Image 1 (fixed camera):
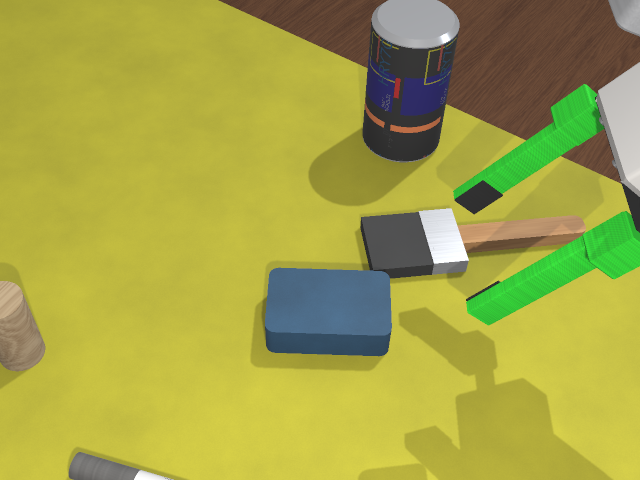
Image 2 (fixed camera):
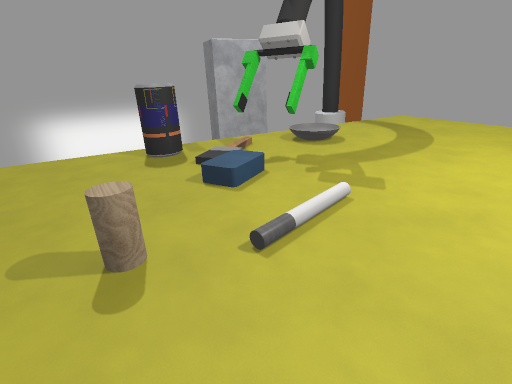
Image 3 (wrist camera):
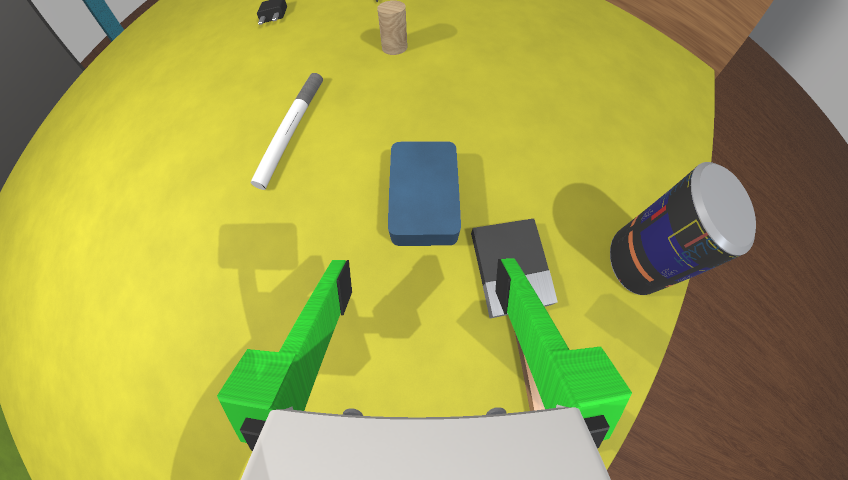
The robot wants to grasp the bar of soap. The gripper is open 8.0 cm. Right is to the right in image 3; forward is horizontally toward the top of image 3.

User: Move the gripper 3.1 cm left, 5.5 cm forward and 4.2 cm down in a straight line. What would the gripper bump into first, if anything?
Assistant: Nothing
